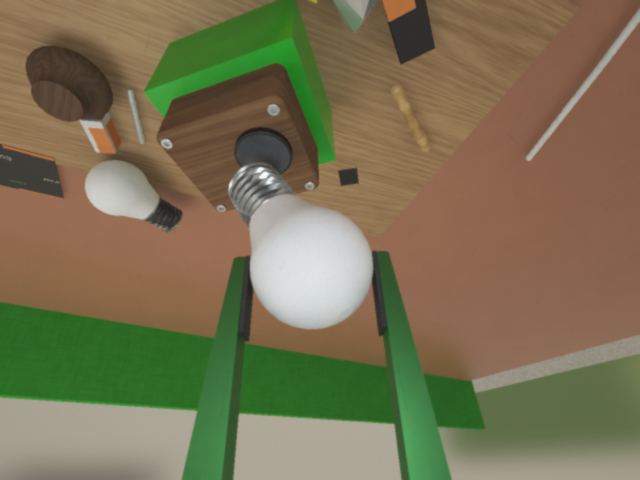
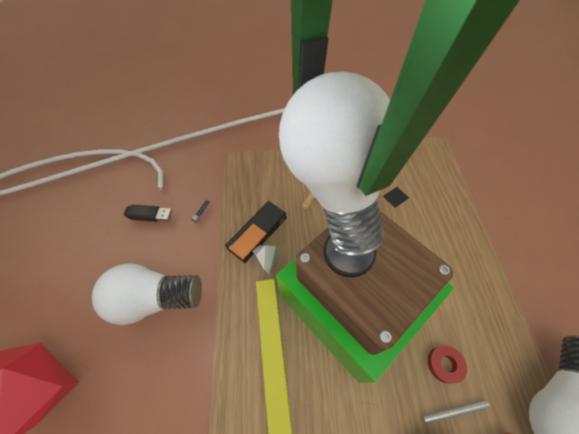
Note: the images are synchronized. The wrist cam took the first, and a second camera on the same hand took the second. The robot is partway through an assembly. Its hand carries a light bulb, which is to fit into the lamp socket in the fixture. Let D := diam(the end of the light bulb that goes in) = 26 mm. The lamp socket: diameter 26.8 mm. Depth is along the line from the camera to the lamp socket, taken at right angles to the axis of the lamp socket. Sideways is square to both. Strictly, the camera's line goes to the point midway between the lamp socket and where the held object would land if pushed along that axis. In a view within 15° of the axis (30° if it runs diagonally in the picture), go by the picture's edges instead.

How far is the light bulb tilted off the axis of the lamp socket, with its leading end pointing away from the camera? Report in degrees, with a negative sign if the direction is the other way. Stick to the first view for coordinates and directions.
10
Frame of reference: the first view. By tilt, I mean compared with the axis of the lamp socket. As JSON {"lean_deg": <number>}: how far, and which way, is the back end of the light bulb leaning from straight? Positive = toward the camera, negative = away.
{"lean_deg": 10}
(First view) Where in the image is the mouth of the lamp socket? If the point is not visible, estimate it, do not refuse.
(263, 156)
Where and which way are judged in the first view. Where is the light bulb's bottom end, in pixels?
(252, 184)
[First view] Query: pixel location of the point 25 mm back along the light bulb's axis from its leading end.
(276, 217)
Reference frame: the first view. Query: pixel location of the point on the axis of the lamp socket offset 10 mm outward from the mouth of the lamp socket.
(262, 169)
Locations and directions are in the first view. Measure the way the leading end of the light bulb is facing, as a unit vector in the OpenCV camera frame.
[-0.52, -0.66, 0.54]
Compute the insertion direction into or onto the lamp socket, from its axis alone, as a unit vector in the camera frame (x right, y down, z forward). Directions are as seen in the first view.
[-0.03, -0.80, 0.59]
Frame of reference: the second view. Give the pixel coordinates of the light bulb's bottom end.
(357, 239)
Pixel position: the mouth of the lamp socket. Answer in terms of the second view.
(350, 250)
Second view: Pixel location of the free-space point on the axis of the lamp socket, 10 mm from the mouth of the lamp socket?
(352, 242)
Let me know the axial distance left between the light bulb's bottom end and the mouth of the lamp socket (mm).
20.8
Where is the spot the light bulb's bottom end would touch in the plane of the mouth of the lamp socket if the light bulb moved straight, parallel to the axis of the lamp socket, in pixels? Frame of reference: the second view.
(351, 255)
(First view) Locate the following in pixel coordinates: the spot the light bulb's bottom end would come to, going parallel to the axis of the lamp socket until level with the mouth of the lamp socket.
(256, 155)
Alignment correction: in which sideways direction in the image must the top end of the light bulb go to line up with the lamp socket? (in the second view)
Right
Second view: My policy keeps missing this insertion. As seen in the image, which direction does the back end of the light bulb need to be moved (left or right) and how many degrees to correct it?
Right, 23 degrees
